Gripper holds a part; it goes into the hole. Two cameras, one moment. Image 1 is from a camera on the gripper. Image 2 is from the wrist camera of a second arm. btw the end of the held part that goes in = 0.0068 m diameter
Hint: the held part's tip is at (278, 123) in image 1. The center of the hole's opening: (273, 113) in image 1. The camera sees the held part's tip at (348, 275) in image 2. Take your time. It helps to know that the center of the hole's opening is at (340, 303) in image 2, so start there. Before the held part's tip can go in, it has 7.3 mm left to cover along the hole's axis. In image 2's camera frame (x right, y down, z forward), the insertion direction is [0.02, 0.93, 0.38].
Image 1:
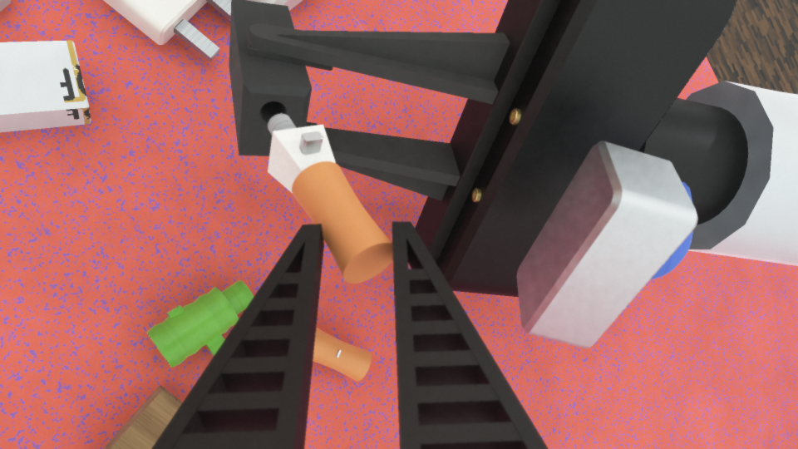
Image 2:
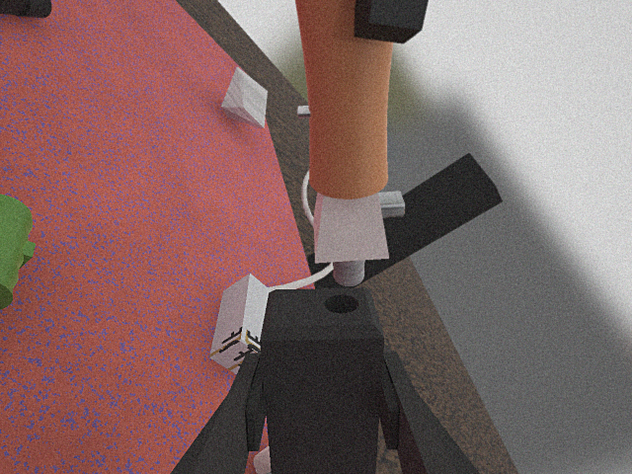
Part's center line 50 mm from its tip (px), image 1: (362, 251)
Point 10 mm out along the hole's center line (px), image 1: (277, 133)
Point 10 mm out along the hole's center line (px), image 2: (341, 264)
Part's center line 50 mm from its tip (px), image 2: (347, 22)
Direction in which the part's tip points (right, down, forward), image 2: [0.06, 0.78, 0.63]
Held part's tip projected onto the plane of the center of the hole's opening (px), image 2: (348, 304)
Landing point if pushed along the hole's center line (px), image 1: (275, 108)
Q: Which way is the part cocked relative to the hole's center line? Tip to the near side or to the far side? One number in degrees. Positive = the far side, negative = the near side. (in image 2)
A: 17
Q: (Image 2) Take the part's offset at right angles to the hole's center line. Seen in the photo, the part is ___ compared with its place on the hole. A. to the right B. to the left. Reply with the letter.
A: A
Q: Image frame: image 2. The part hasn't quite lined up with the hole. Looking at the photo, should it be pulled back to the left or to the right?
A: It should be pulled back to the left.
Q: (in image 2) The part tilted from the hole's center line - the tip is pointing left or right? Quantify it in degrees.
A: Right, 1°
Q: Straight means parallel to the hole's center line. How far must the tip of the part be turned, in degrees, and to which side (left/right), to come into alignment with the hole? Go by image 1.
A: 15 degrees, right
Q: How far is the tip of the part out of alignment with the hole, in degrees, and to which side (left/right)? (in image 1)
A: 15 degrees, left
